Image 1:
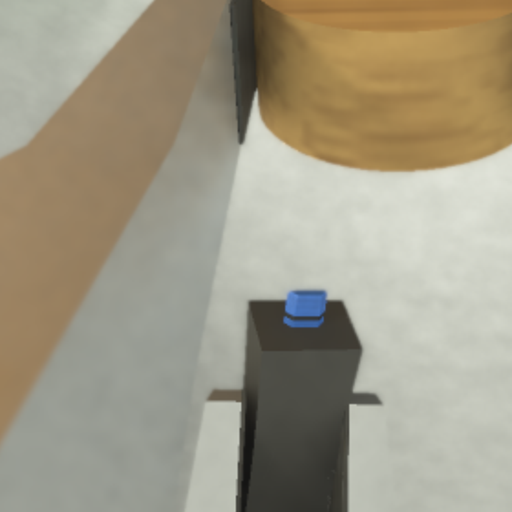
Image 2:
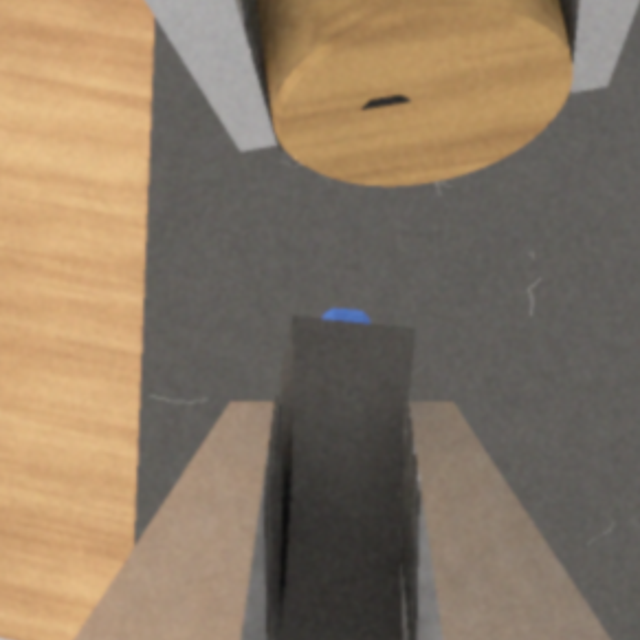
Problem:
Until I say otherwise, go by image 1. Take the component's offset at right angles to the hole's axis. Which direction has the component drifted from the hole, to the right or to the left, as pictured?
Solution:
It has drifted to the left.
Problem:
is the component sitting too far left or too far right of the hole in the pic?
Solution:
too far left
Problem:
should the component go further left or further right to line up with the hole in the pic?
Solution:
further right
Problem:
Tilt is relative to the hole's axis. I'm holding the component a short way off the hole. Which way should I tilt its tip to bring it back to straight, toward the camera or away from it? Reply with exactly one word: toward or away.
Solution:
toward
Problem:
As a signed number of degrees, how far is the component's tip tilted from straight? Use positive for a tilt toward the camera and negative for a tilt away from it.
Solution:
-5°
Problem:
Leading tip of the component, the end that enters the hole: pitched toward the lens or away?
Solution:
Away
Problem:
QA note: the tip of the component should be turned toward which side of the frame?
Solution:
Left
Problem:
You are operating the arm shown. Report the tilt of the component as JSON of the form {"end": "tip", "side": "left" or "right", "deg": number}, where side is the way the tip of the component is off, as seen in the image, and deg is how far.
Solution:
{"end": "tip", "side": "right", "deg": 10}
